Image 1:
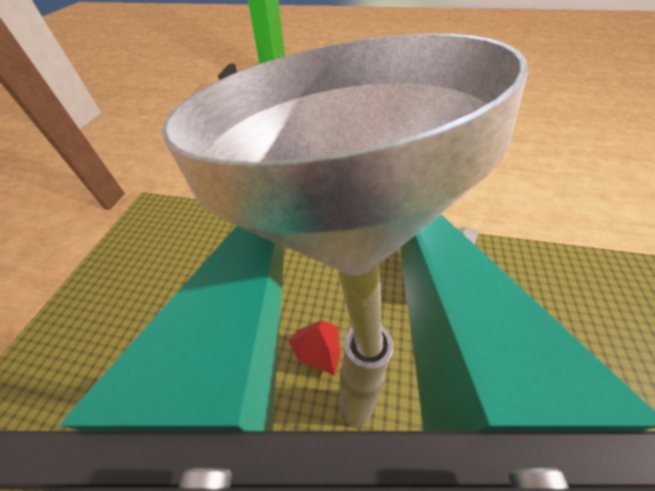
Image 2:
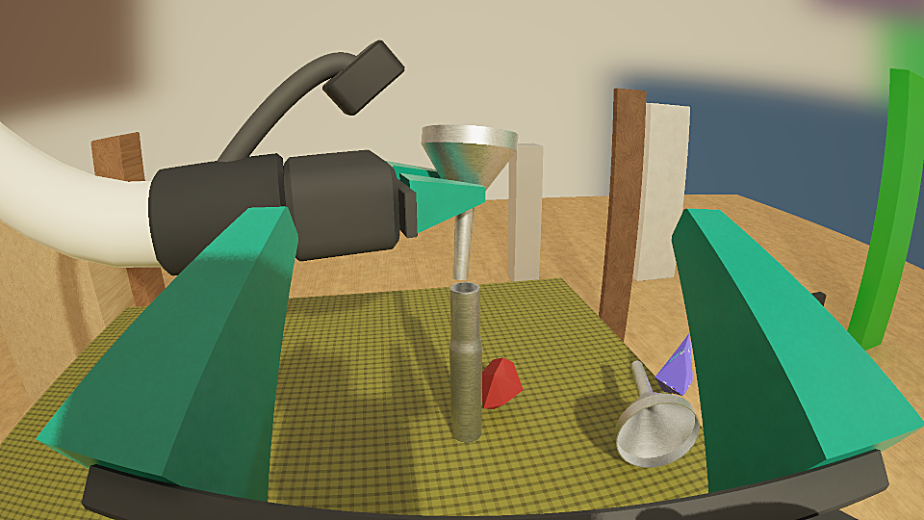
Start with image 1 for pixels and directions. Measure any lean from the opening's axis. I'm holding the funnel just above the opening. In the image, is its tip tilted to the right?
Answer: Yes
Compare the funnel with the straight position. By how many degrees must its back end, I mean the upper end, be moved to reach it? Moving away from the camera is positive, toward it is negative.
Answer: -5.6°
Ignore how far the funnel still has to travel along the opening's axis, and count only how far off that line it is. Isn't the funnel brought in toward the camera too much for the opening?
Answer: Yes
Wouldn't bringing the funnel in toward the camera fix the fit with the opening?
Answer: No
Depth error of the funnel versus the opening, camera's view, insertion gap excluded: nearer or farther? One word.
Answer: nearer
